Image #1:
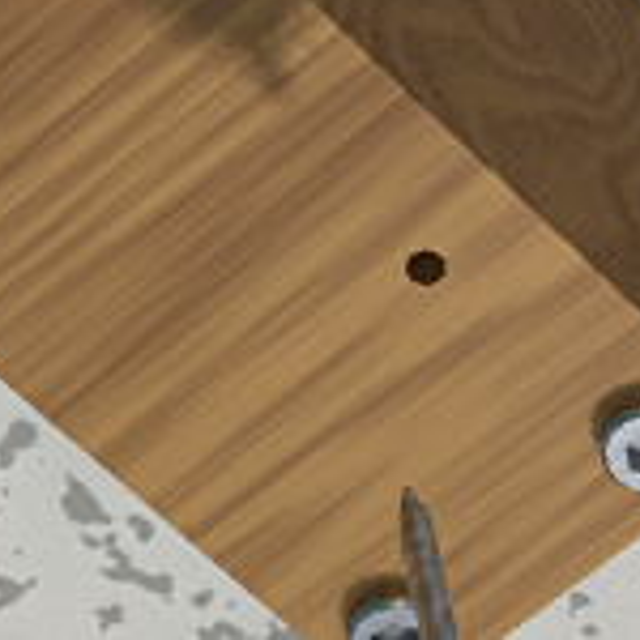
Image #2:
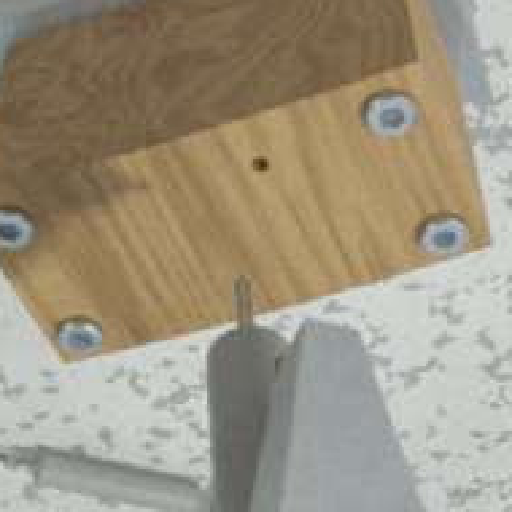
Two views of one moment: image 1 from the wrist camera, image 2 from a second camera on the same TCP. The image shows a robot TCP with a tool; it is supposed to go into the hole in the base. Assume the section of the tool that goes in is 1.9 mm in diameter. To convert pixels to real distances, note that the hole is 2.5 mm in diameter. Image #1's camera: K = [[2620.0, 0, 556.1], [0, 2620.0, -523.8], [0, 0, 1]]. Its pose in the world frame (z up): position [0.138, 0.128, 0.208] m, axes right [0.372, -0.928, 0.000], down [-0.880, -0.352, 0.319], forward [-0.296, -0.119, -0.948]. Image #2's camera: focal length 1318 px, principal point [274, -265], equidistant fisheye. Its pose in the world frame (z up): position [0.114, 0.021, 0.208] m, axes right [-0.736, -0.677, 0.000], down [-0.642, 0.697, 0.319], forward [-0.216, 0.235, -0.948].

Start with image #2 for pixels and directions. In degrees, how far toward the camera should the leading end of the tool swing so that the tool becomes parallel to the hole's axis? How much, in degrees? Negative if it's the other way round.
+11
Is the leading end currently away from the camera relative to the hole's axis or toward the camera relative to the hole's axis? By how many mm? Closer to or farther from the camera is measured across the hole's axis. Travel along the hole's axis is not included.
Toward, 0.7 mm
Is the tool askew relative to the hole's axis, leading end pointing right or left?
Left
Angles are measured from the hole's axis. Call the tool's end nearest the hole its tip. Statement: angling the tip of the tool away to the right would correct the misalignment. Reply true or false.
true
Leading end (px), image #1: [406, 487]
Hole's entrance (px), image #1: [426, 267]
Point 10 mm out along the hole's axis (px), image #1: [417, 373]
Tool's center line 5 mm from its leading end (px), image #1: [420, 553]
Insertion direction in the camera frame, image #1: [0.00, -0.32, 0.95]
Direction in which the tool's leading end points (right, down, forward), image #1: [-0.20, -0.31, 0.93]
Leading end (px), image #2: [241, 274]
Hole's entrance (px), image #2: [260, 164]
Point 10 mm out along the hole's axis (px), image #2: [259, 213]
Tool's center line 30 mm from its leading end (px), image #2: [257, 433]
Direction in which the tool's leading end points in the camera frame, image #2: [-0.07, -0.14, 0.99]
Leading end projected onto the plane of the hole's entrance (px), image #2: [245, 160]
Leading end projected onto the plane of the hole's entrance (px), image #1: [426, 239]
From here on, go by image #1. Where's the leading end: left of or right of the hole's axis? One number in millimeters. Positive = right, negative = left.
-0.1
